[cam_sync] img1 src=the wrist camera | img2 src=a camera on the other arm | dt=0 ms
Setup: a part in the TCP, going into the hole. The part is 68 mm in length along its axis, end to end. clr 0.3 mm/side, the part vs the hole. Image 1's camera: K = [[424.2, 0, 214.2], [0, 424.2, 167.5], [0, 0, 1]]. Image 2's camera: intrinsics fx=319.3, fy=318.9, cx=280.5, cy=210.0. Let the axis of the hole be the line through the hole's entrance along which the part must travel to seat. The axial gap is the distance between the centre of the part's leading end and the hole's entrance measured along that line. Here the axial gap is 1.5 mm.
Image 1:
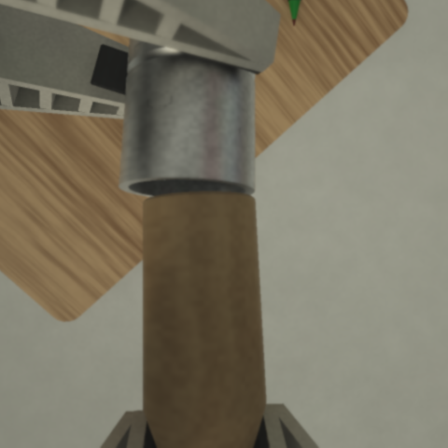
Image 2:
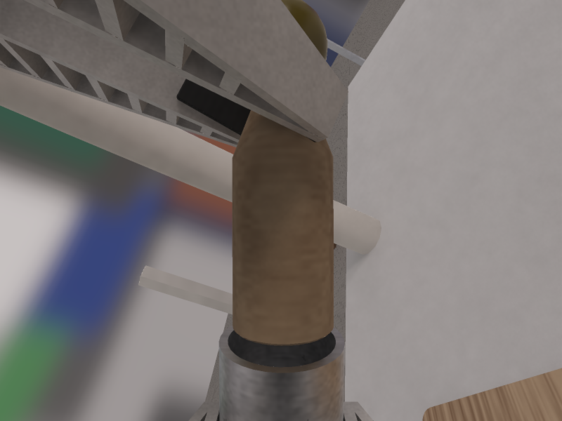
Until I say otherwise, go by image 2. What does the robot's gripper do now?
Swing the part's rear end 3.4° toward the viewer, pivoting on its leading end. Shift the part 2.5 mm toward the viewer. Then guide it straight in.
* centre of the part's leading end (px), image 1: [199, 199]
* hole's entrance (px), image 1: [187, 190]
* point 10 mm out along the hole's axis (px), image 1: [185, 244]
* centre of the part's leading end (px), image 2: [283, 325]
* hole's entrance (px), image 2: [281, 337]
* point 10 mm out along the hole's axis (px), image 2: [282, 290]
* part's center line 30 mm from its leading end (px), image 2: [282, 185]
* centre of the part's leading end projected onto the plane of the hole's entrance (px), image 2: [283, 332]
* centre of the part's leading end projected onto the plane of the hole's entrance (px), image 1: [199, 191]
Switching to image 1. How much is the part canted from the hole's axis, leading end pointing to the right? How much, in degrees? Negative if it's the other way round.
-3.4
